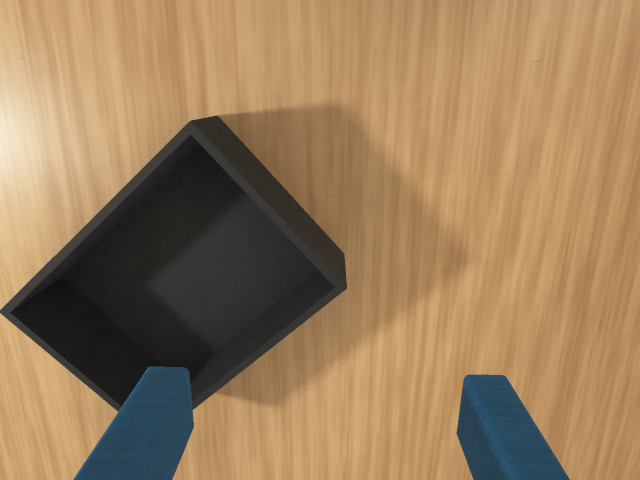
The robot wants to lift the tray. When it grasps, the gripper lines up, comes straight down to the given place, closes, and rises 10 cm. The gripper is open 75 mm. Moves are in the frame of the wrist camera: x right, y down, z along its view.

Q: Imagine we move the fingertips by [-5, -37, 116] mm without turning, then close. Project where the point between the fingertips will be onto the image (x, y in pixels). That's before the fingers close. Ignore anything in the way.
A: [313, 255]

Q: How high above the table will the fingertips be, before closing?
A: 18 mm

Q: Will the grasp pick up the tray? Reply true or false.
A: true

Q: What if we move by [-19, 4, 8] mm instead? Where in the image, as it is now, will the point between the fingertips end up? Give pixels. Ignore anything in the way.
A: [261, 405]

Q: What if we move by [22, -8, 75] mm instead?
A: [371, 323]

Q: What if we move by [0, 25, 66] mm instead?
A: [323, 403]

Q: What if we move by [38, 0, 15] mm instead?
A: [446, 384]

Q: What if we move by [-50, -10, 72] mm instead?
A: [209, 321]

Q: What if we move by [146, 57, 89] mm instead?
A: [629, 455]

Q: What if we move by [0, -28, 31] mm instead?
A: [324, 291]
